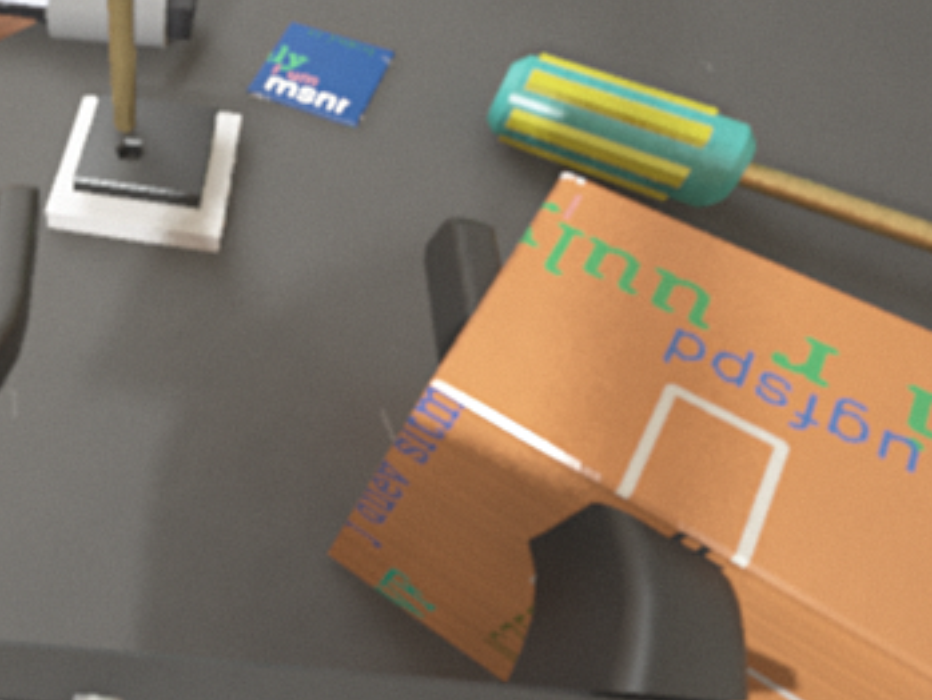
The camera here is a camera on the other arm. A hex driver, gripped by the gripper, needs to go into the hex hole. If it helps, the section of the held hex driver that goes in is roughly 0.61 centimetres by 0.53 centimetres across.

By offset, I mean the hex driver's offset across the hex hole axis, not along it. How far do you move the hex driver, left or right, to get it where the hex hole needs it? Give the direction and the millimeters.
1.2 mm right

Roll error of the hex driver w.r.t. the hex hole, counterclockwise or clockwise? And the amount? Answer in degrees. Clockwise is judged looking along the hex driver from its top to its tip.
Unclear from this view: probably between 20 degrees clockwise and 16 degrees counterclockwise. I'd look again from closer, or from another side.

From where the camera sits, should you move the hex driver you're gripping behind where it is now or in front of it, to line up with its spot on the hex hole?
In front

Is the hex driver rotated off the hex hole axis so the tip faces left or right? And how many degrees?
1 degree right

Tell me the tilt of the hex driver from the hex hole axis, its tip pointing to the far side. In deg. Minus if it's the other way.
1
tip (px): [125, 125]
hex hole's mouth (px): [130, 150]
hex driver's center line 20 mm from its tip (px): [123, 66]
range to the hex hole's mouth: 20.8 cm
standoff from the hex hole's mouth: 0.2 mm
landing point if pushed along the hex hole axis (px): [125, 125]
